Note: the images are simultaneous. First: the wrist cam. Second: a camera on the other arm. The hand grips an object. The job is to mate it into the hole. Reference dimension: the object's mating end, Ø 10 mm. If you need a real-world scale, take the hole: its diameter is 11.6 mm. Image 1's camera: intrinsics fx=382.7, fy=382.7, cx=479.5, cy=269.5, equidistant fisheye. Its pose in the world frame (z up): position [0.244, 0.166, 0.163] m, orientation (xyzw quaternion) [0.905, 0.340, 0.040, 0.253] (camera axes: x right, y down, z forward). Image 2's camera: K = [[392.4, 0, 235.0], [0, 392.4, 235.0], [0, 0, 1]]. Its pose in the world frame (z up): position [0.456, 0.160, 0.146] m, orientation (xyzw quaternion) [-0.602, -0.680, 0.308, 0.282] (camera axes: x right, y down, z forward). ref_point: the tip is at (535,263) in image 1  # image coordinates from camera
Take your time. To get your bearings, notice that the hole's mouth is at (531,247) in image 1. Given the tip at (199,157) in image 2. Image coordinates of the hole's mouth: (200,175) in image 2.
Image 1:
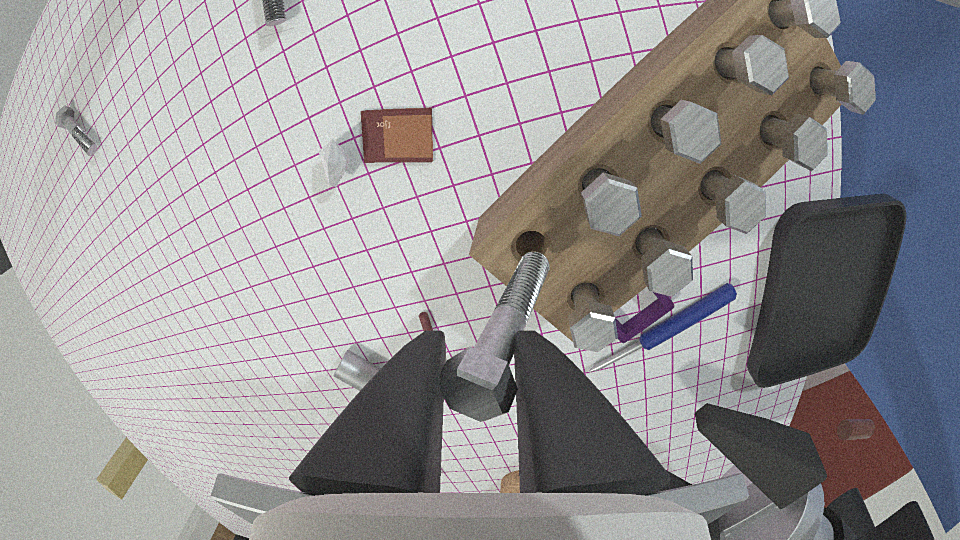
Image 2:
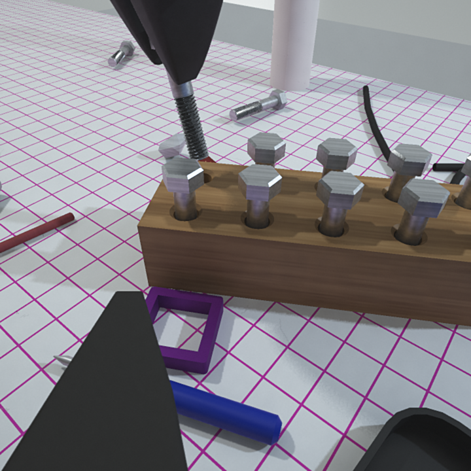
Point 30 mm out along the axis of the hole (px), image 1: (533,292)
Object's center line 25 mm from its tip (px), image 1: (514,309)
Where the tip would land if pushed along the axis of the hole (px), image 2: (200,177)
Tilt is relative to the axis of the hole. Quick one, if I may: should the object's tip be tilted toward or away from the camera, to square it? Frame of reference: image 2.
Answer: Away
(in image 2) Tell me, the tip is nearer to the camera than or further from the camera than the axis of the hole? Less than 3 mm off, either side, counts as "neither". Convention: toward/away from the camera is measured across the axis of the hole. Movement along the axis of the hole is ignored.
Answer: neither
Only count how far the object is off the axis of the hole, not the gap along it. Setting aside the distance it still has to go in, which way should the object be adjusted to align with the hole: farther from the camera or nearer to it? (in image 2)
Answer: Farther
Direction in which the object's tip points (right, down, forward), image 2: [0.20, 0.85, 0.50]
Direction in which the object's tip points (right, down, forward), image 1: [0.35, -0.52, 0.78]
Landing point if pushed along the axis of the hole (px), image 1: (534,248)
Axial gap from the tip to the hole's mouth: 11.3 mm
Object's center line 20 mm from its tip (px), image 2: (189,116)
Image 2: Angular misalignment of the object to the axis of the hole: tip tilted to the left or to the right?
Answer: Right
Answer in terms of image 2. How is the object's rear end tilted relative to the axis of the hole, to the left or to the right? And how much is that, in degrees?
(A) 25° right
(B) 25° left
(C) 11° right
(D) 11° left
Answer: D
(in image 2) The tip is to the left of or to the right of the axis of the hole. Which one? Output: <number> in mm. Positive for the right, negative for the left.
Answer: 0.0
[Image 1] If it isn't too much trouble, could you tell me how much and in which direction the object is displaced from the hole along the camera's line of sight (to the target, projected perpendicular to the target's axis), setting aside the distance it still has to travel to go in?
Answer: 0.6 mm away from the camera
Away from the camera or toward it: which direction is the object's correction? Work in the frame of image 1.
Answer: Toward the camera.
